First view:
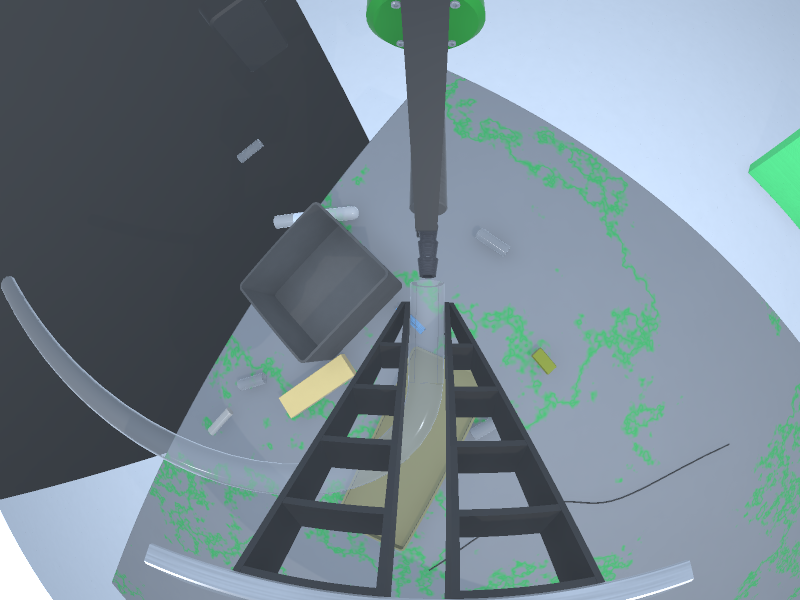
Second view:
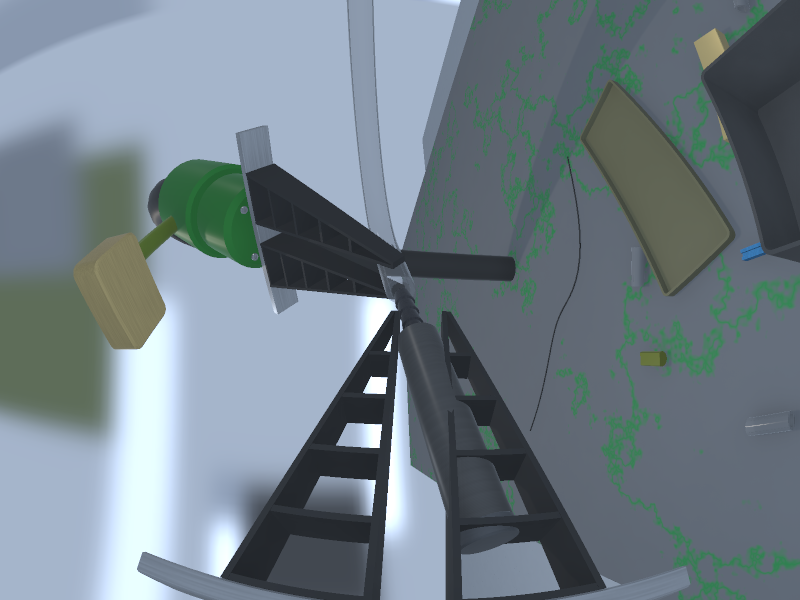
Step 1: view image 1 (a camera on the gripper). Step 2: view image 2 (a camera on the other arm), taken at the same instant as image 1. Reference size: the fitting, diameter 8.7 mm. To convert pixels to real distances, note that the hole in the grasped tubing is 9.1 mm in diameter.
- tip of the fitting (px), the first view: (427, 276)
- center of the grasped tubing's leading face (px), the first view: (427, 283)
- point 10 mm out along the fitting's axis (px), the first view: (427, 300)
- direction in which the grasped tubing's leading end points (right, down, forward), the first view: [0.03, -0.98, 0.19]
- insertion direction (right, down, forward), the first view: [0.03, -0.98, 0.18]
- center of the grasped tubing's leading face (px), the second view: (400, 290)
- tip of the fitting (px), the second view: (402, 294)
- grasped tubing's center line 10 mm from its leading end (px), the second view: (396, 279)
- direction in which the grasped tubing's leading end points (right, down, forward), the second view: [0.21, 0.58, -0.79]
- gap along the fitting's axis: 3.0 mm
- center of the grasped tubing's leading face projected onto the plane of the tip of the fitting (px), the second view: (402, 294)
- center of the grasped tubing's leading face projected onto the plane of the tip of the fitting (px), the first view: (427, 276)
